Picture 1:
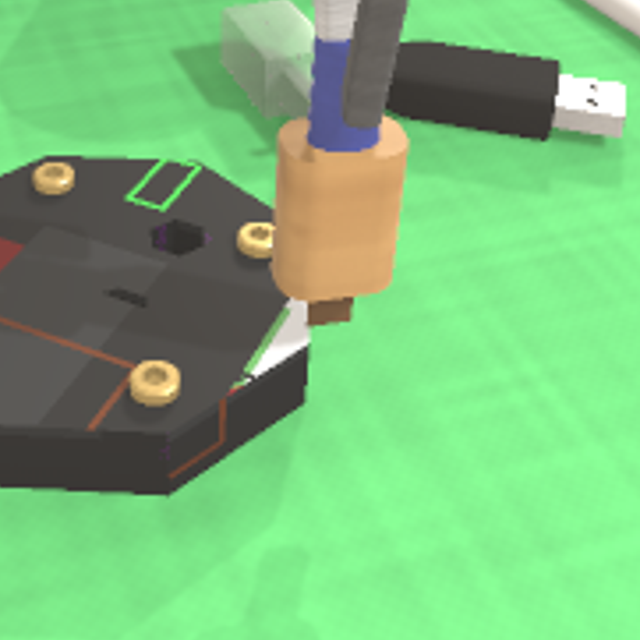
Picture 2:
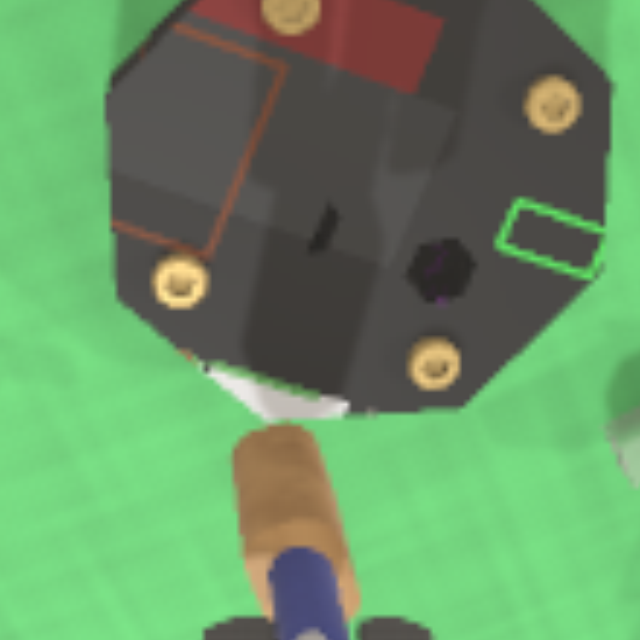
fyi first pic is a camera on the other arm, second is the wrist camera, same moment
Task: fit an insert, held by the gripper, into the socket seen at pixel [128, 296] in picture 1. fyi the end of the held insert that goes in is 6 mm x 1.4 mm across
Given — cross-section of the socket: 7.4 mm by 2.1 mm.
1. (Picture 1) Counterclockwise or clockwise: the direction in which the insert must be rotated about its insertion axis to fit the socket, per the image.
clockwise

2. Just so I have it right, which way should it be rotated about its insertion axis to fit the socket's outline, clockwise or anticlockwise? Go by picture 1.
Clockwise

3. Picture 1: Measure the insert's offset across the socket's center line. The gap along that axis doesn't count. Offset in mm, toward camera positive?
6.8 mm

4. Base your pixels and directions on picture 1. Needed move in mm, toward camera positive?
-6.8 mm

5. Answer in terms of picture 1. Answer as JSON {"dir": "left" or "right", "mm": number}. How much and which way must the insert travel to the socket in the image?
{"dir": "left", "mm": 26.2}

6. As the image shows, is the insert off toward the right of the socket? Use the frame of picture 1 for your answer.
Yes
